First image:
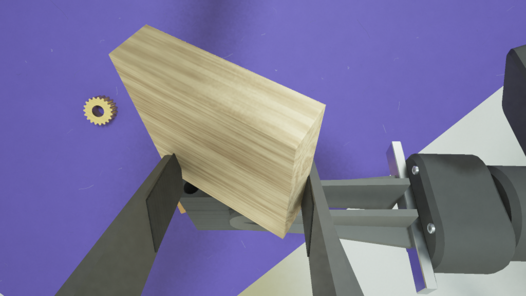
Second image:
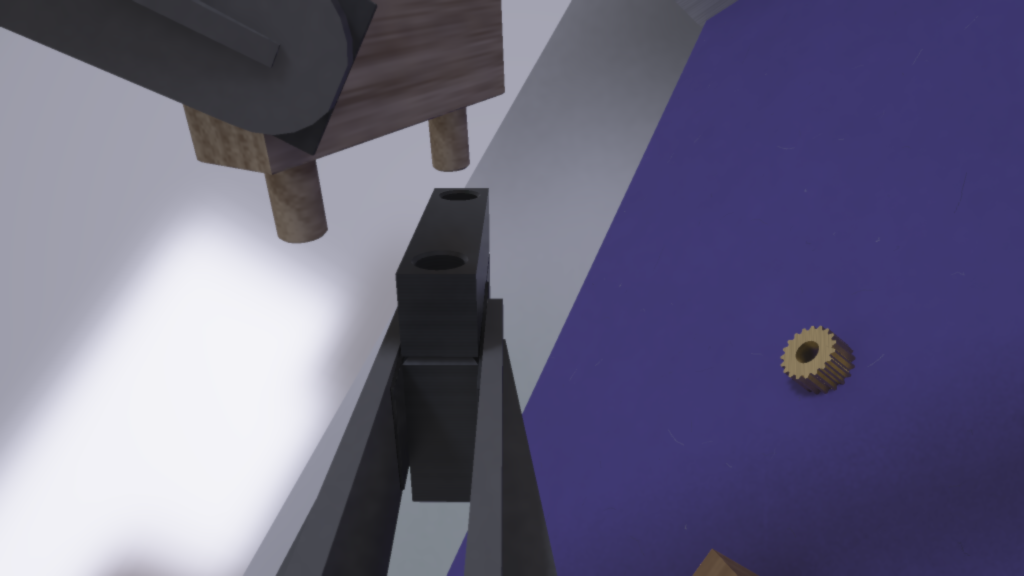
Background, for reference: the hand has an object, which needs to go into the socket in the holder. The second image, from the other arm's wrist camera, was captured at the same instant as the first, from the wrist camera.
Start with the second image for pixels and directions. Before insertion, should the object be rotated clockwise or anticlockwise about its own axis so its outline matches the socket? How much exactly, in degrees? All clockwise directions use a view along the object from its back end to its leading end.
anticlockwise, 30.3°
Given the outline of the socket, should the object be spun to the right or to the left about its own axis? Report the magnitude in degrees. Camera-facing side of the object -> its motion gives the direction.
right, 30.3°
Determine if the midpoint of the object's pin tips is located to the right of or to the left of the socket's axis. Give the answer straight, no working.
left
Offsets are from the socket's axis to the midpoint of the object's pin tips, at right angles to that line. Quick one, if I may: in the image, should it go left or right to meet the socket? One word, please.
right
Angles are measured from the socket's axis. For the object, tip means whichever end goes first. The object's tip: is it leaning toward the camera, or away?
away
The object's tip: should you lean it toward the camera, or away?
toward
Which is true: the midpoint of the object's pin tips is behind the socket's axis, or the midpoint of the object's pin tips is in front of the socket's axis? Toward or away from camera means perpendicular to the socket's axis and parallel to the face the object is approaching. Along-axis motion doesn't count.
in front
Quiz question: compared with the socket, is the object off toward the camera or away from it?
Toward it
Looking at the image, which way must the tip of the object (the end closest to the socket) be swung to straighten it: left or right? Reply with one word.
left
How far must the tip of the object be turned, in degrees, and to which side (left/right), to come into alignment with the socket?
2.6 degrees, left
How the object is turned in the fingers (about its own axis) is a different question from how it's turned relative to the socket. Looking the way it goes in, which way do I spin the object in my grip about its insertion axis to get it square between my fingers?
Counterclockwise
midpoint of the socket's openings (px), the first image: (230, 186)
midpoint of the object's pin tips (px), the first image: (234, 200)
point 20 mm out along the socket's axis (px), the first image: (224, 165)
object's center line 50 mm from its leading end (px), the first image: (223, 143)
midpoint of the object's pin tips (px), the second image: (387, 196)
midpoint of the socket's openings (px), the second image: (451, 222)
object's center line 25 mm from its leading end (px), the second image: (369, 57)
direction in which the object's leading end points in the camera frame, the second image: [0.04, 0.89, 0.45]
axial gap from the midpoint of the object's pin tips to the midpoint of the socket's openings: 6.2 mm
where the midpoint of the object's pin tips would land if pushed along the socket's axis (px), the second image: (389, 228)
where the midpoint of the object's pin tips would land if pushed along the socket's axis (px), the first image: (236, 206)
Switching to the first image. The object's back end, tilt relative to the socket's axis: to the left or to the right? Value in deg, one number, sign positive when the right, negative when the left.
3.0
